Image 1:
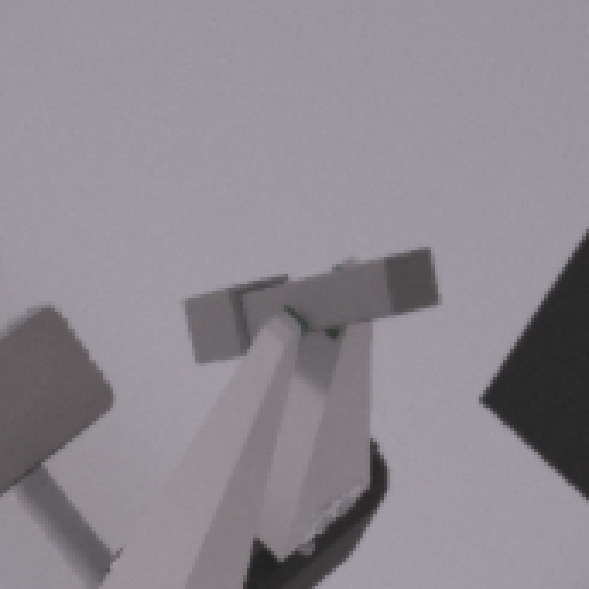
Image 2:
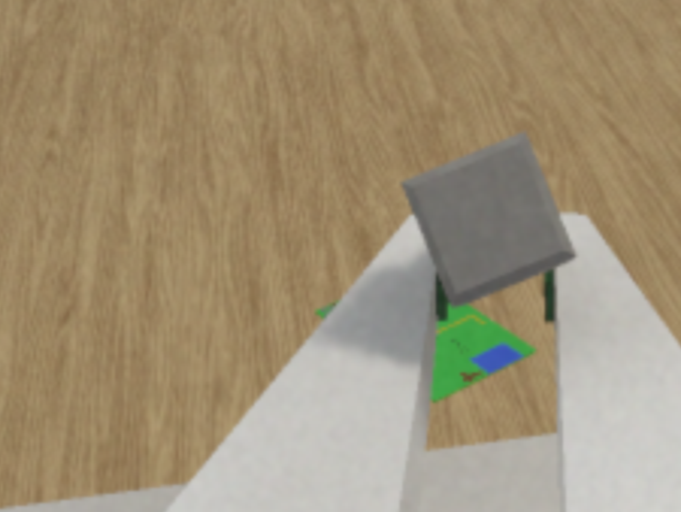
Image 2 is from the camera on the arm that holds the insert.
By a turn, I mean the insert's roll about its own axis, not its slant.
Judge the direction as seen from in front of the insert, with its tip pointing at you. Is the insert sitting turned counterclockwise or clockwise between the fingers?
clockwise
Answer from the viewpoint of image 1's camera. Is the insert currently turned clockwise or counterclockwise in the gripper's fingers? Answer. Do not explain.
clockwise
